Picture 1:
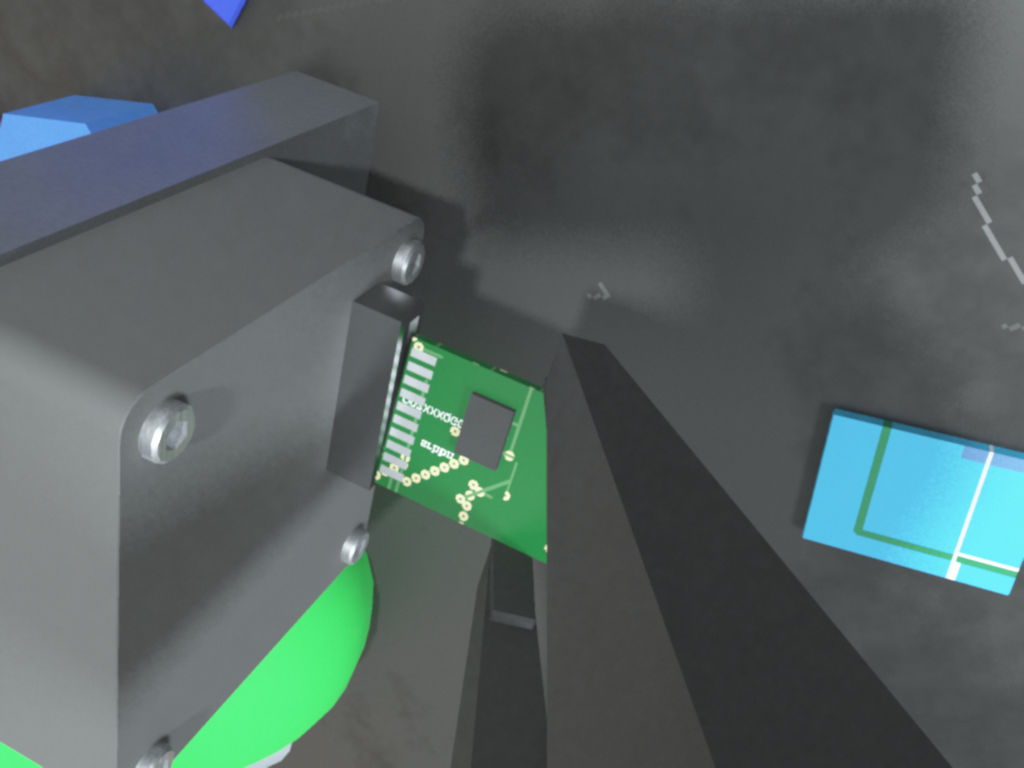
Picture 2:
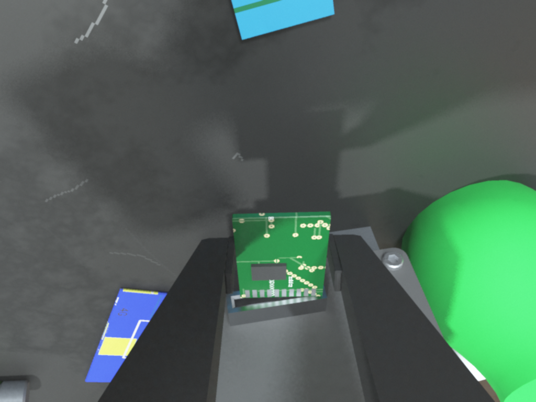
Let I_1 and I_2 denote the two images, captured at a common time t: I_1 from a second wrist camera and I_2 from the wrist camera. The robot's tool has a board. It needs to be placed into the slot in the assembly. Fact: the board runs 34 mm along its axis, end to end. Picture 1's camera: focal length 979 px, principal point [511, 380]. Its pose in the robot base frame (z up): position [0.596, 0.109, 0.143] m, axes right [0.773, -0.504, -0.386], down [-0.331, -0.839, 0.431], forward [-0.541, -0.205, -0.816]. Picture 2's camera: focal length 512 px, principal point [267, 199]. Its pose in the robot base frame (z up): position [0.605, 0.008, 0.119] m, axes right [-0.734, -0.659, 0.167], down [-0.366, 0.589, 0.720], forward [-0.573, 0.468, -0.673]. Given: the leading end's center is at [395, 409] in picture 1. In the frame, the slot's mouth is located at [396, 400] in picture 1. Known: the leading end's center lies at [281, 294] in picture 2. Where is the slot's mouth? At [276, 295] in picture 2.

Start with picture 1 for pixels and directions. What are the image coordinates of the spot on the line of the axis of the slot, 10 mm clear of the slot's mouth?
[463, 430]
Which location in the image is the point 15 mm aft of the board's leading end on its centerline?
[495, 455]
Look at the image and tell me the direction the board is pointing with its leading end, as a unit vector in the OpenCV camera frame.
[-0.90, -0.39, 0.22]
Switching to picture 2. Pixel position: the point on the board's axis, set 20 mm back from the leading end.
[281, 250]
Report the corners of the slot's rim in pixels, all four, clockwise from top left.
[233, 298], [316, 285], [318, 292], [234, 305]
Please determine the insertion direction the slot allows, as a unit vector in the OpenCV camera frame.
[0.02, 0.68, 0.73]
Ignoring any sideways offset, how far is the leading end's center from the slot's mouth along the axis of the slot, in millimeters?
0.1 mm
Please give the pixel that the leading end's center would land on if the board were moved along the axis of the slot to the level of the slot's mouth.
[281, 295]
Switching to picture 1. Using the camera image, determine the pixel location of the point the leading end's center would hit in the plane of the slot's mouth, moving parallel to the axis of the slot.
[394, 409]
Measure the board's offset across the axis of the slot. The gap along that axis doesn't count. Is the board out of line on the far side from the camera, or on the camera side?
On the far side from the camera, 0.7 mm.
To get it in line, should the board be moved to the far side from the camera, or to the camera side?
To the camera side, 0.7 mm.
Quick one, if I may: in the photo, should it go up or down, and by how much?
Up, 1.3 mm
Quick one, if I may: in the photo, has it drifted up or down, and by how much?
Down, 1.3 mm
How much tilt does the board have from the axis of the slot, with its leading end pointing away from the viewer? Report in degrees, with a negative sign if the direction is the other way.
0
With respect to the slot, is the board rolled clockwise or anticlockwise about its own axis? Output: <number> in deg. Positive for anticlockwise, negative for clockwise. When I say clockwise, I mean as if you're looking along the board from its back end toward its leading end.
-9
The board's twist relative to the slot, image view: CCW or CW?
CW
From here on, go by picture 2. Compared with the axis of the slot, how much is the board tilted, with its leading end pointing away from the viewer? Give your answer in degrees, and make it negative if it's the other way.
0
